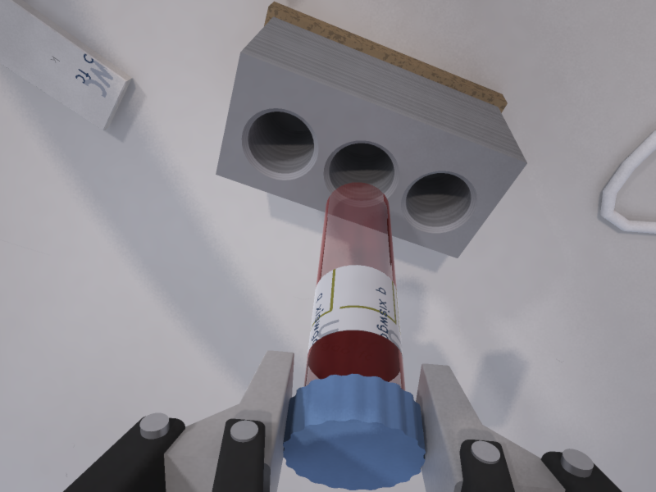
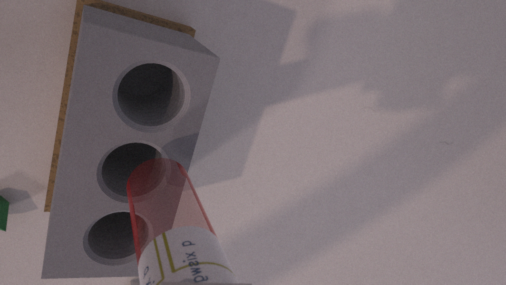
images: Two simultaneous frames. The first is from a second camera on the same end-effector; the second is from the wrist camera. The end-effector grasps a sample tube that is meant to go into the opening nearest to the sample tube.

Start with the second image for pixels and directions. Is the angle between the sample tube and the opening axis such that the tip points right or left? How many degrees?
Right, 1°

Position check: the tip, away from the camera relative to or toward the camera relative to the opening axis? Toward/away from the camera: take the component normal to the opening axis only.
Away

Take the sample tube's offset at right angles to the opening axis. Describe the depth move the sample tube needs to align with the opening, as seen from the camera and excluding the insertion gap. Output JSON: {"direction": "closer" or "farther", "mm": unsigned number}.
{"direction": "closer", "mm": 1}

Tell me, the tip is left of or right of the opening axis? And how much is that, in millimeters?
Right, 8 mm

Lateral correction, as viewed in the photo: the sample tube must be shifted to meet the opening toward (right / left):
Left

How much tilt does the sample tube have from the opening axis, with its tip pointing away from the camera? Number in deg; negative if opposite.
3

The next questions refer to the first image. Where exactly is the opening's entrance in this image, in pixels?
(361, 175)

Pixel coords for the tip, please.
(357, 208)

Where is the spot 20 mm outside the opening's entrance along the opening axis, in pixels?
(358, 203)

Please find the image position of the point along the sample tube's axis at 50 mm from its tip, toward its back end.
(355, 301)

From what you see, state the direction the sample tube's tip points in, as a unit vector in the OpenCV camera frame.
[0.06, -0.62, 0.78]

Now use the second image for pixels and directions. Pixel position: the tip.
(158, 184)

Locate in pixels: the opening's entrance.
(135, 172)

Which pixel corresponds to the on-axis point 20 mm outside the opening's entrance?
(141, 198)

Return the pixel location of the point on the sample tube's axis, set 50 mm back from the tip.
(183, 267)

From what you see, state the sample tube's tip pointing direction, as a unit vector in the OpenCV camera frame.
[-0.36, -0.38, 0.85]

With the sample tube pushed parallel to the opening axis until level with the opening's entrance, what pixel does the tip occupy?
(153, 170)

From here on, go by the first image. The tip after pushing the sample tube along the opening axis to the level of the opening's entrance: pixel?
(359, 192)
